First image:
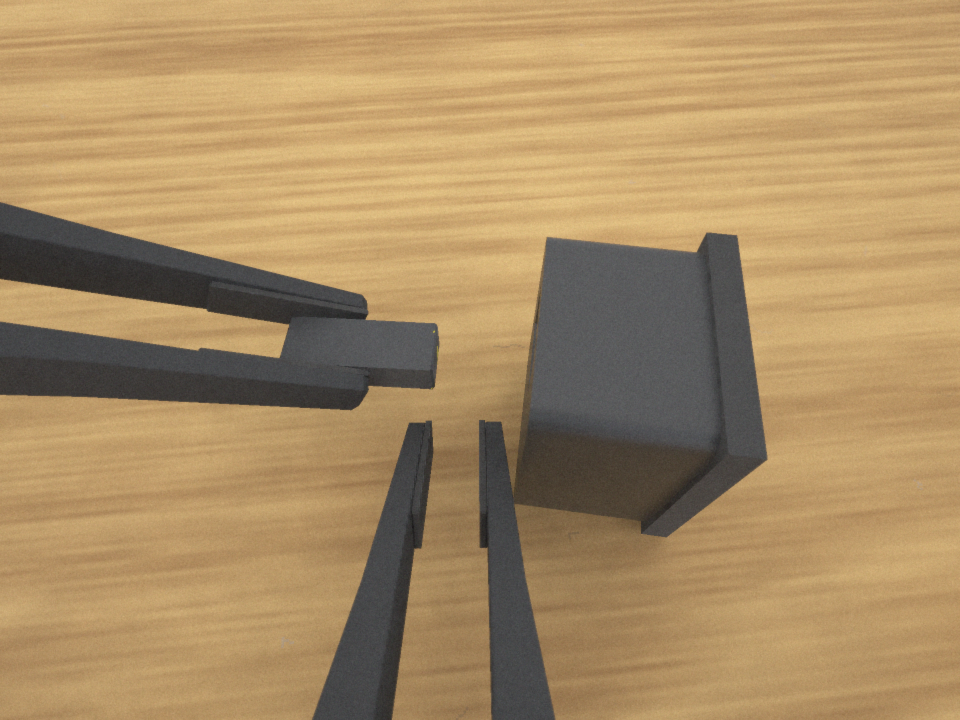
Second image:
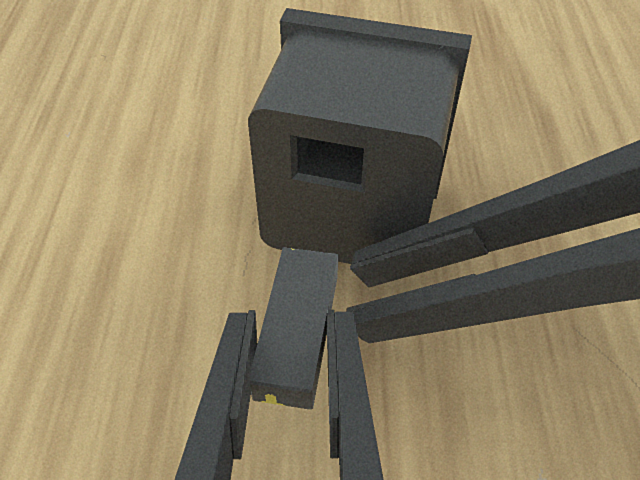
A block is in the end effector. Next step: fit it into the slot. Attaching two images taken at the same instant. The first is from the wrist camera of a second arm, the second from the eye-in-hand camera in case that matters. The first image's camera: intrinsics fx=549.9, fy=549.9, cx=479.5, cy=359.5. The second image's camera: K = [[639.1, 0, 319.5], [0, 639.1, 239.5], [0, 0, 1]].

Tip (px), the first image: [436, 356]
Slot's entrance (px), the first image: [534, 339]
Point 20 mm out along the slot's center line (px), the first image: [452, 330]
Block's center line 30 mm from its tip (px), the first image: [322, 350]
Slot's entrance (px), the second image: [328, 164]
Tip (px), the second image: [311, 260]
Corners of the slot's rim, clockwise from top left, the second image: [295, 140], [362, 152], [360, 188], [296, 176]
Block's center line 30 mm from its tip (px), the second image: [288, 362]
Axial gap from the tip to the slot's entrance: 24.6 mm
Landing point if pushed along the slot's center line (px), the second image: [332, 193]
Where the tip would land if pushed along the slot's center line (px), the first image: [530, 367]
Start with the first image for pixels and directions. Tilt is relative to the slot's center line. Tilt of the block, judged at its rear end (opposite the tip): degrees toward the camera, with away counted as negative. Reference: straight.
2°
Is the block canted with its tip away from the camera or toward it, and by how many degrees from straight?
Tip away from the camera, 2°
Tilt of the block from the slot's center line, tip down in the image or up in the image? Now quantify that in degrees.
Up, 4°
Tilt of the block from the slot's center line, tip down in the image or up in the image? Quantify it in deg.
Up, 4°
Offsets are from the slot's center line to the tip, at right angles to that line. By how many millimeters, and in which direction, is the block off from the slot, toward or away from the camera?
8.8 mm away from the camera
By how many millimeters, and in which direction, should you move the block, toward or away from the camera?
8.8 mm toward the camera
